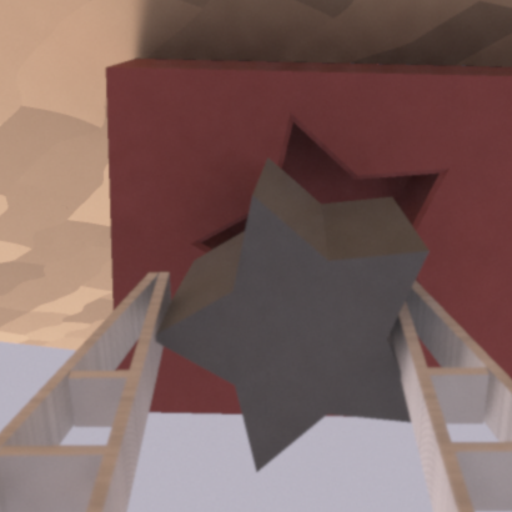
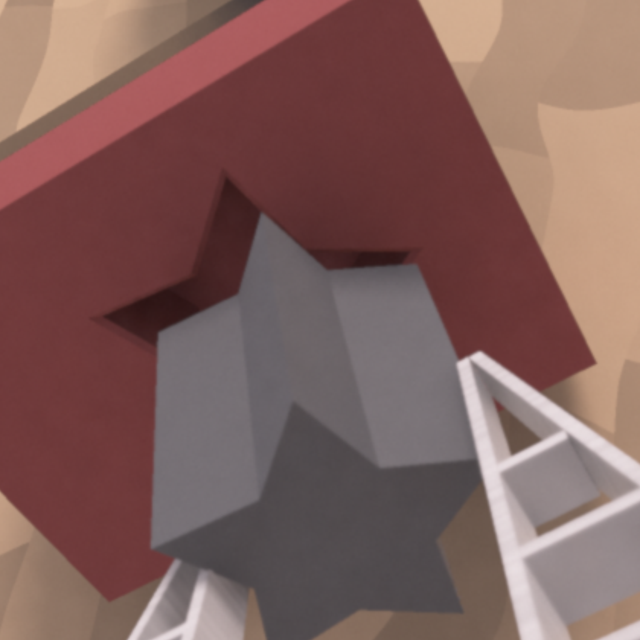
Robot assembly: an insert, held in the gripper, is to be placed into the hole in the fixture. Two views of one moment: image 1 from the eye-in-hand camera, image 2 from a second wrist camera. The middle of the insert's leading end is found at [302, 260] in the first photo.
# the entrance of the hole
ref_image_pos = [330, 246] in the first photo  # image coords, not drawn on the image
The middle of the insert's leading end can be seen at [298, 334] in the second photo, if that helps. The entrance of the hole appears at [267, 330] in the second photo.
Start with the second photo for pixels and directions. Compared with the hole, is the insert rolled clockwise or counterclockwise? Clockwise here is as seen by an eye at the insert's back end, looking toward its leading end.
counterclockwise
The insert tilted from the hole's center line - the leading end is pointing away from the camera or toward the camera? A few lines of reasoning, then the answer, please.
If it were straight, the insert would be seen about 29° from end-on
It's seen about 32° from end-on
Its back end leans 32 - 29 = 3° away from the camera, so its leading end points toward the camera
So: toward
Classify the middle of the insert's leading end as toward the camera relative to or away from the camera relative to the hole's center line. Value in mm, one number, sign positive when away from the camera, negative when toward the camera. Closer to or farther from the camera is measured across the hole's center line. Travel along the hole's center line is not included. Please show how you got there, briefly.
The second photo: leading end at [298, 334], hole at [267, 330]
The first photo: leading end at [302, 260], hole at [330, 246]
Let g be the gap along the axis, d the offset away from the second photo's camera, and s the offset to the right in the second photo
s ≈ 4.8 mm
In the second photo it looks 0.6 mm out along the axis: 0.49 g + 0.87 d - 0.03 s = 0.6
In the first photo it looks 1.3 mm out along the axis: 0.28 g - 0.69 d - 0.66 s = 1.3
Solving: g = 7.6 mm, d = -3.4 mm
So: -3.4
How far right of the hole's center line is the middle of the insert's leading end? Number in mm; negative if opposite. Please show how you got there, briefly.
Leading end at [298, 334], hole at [267, 330]
Gap along the axis ≈ 7.6 mm
Pushed straight in, it lands at [296, 310]
Its miss has a component of 29.9 px right
Scale that way ≈ 6.22 px/mm
Offset = 29.9 / 6.22 = 4.8 mm
So: +4.8
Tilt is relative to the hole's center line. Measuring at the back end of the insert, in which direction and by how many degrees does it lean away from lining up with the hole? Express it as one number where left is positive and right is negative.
-3°
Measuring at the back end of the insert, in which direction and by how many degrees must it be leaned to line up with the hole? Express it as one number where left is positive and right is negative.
+3°
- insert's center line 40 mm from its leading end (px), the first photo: [302, 324]
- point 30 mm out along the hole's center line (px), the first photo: [341, 296]
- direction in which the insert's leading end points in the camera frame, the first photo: [0.04, -0.20, 0.98]
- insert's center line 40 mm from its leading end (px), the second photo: [330, 505]
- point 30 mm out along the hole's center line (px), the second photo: [269, 437]
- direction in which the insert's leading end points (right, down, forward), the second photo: [-0.14, -0.55, 0.82]
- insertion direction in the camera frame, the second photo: [-0.08, -0.52, 0.85]
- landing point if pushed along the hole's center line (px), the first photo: [301, 249]
